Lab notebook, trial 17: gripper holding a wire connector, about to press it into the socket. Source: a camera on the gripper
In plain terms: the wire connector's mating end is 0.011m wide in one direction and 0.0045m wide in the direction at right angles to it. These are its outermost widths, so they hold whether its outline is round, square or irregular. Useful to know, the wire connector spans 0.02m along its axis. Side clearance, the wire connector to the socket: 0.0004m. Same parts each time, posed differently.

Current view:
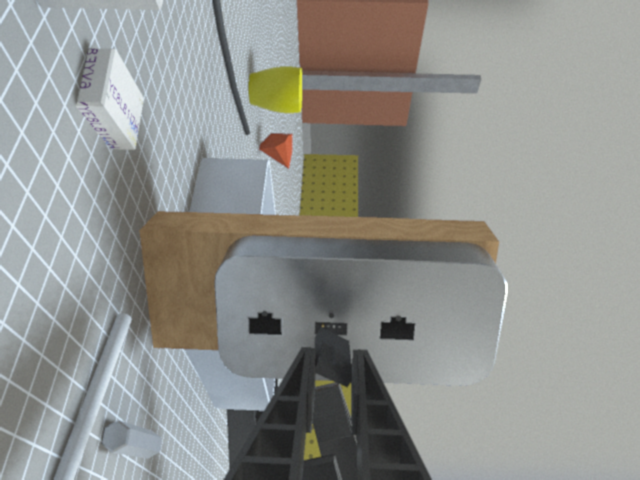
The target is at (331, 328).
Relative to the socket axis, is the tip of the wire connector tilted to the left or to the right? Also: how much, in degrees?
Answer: 3° left
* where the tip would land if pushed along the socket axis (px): (332, 324)
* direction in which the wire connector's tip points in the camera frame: [-0.01, -0.38, 0.92]

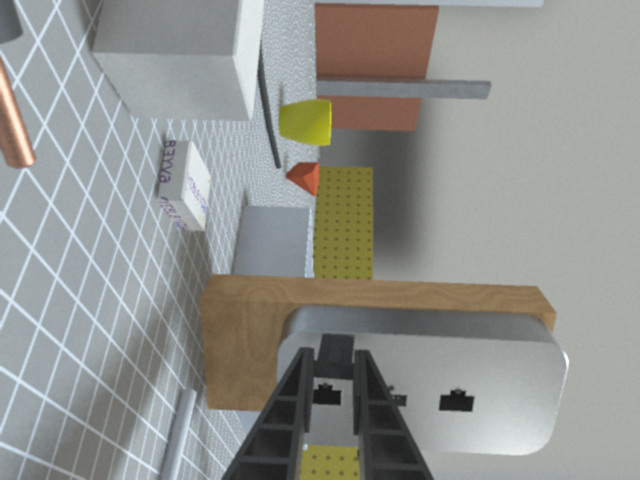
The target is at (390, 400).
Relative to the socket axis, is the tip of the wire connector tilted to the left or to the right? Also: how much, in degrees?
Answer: 3° right
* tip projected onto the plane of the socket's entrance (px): (338, 337)
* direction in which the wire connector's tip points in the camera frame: [0.11, -0.31, 0.95]

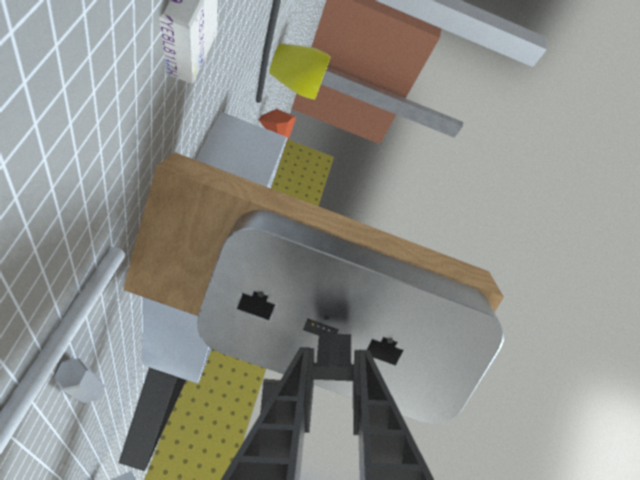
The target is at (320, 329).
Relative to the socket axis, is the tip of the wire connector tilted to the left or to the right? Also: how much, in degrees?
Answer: 0°
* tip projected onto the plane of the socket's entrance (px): (335, 333)
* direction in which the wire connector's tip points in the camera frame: [0.05, -0.38, 0.93]

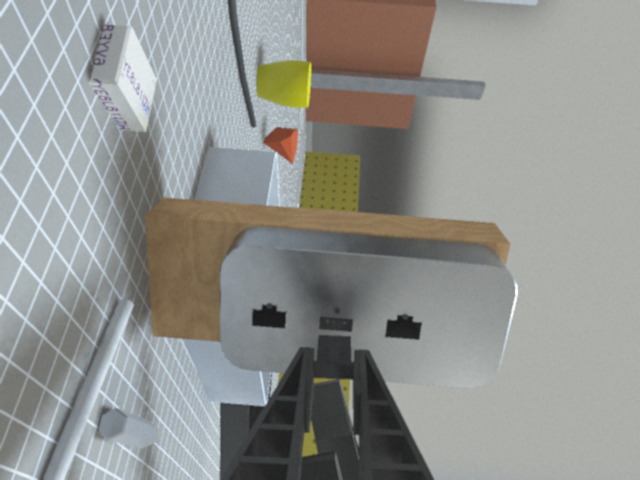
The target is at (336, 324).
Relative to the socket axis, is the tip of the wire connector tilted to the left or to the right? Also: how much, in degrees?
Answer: 0°
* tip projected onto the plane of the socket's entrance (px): (334, 330)
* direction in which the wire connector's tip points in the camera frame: [0.04, -0.30, 0.95]

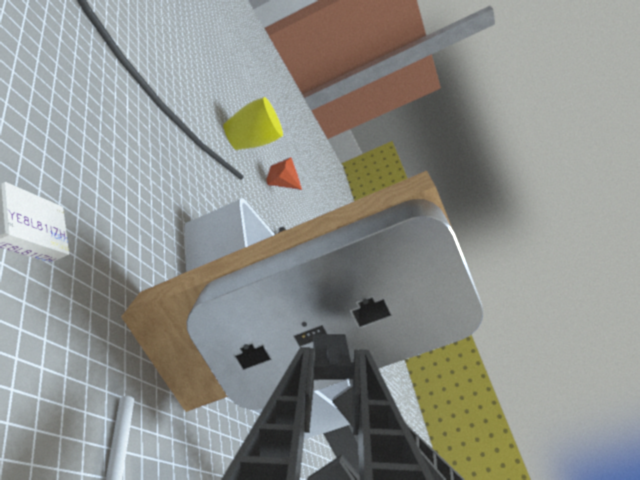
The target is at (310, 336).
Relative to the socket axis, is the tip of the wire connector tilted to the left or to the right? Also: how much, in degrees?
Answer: 6° left
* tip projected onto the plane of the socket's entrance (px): (329, 325)
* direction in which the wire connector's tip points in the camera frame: [-0.06, -0.35, 0.94]
